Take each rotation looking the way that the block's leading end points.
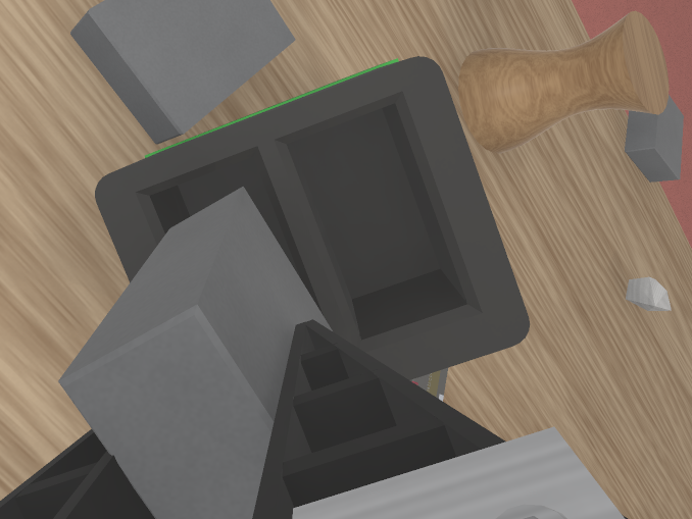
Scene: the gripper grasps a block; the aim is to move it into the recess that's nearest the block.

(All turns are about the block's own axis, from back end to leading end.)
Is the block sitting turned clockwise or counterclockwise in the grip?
Counterclockwise
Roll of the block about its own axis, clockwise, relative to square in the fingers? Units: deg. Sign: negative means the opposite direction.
-9.6
